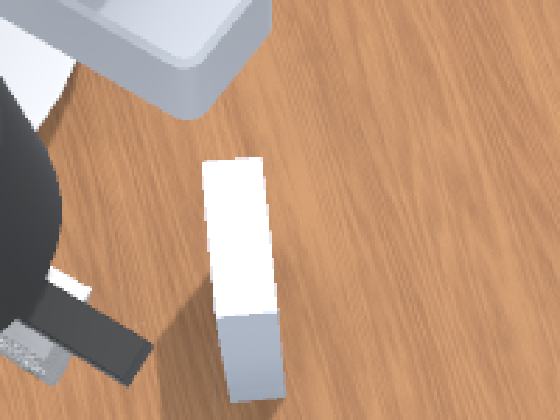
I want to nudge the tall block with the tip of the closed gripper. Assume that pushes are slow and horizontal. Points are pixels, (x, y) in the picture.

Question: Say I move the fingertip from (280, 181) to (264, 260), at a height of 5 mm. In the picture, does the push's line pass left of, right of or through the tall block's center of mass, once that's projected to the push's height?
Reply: Through it

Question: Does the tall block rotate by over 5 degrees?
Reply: No
